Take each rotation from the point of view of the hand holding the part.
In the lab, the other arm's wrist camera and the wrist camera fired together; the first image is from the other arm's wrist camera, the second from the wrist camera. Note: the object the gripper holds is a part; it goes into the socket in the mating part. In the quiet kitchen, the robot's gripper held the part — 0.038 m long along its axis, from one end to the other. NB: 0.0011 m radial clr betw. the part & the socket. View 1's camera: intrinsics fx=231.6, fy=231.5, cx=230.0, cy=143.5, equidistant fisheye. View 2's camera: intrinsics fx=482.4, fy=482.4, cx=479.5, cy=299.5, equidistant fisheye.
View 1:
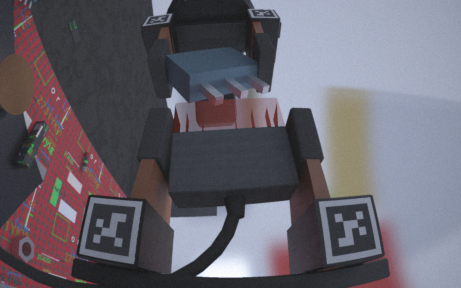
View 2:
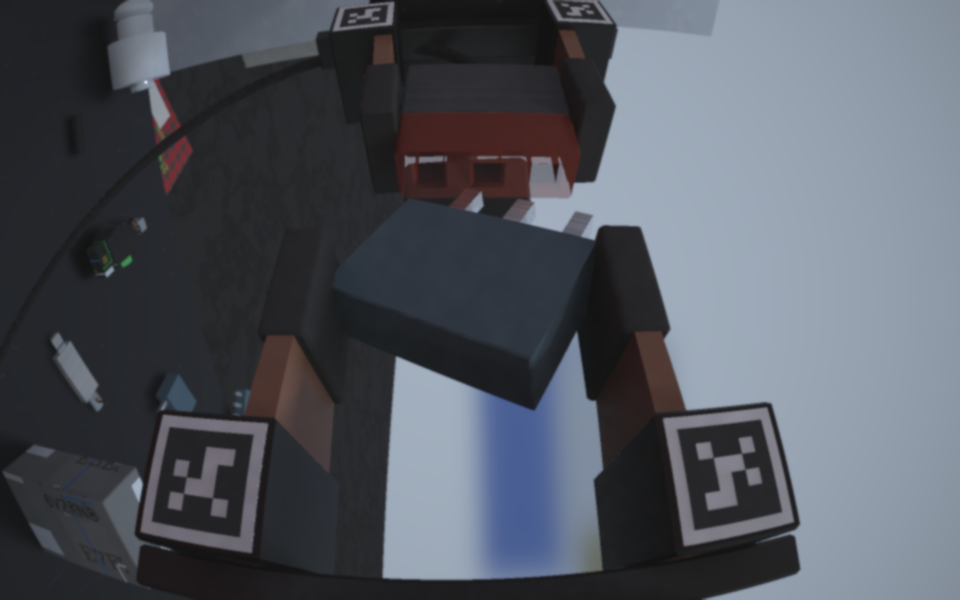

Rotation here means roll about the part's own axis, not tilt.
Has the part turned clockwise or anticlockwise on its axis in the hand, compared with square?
anticlockwise
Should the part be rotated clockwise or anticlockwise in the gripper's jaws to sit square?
clockwise
